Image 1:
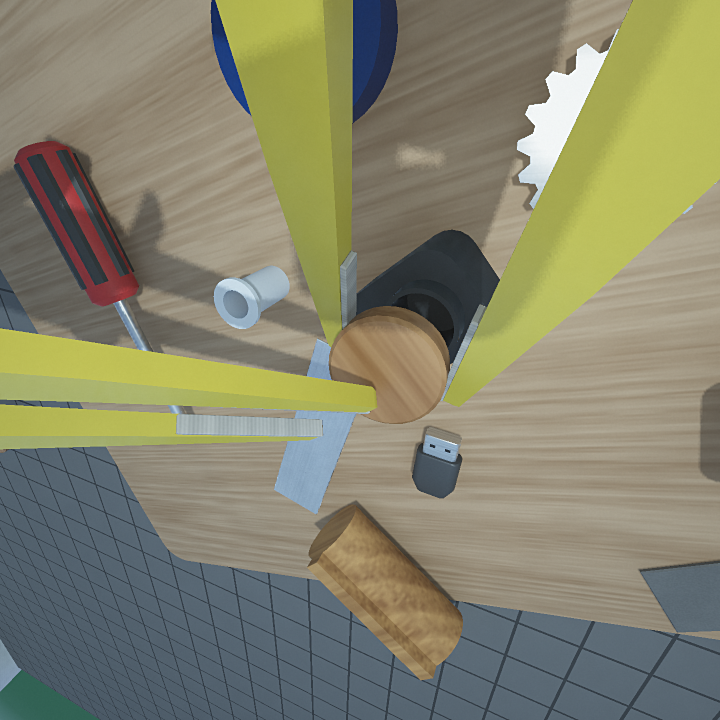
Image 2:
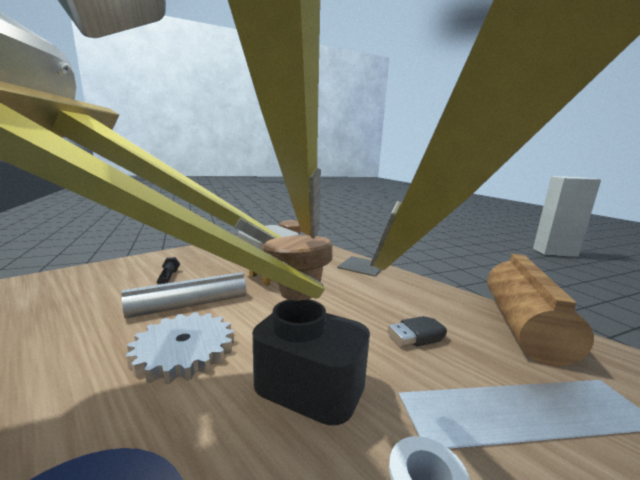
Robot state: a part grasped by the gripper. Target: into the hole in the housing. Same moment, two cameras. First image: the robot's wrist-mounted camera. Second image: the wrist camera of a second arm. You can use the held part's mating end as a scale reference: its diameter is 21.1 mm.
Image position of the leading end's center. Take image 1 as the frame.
(404, 337)
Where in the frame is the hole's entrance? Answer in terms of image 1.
(418, 327)
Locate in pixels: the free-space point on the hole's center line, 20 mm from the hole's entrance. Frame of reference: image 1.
(397, 355)
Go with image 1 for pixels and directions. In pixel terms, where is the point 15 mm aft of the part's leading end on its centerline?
(392, 360)
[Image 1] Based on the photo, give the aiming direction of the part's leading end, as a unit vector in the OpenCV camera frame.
[0.29, -0.43, 0.85]
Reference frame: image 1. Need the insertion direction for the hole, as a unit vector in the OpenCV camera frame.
[0.39, -0.44, 0.81]
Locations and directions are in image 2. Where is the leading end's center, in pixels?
(300, 292)
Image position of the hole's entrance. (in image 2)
(299, 310)
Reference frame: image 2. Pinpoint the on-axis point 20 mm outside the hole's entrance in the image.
(300, 269)
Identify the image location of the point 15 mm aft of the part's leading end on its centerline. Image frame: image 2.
(298, 259)
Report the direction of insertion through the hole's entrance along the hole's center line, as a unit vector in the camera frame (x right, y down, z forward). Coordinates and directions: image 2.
[-0.04, 0.96, 0.28]
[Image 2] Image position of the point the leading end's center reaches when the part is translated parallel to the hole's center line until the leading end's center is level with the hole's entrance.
(299, 312)
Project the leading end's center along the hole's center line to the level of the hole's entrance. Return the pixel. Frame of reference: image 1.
(414, 324)
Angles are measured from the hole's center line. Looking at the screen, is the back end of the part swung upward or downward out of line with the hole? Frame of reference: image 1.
upward
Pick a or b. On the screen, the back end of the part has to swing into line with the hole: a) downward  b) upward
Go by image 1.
a
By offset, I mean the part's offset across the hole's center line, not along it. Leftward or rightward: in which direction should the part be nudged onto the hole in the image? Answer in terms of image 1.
Rightward
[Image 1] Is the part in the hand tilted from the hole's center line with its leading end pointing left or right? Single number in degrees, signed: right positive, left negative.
-5.8
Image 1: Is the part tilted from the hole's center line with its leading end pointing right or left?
left
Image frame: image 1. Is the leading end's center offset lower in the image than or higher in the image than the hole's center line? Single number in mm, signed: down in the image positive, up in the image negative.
-0.5
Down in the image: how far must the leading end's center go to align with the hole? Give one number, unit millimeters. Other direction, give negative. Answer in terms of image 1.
0.5
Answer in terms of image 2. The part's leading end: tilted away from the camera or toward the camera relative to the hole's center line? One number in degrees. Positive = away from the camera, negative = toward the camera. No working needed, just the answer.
-4.6
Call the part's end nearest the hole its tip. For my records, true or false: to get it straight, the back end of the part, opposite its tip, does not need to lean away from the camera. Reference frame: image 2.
True
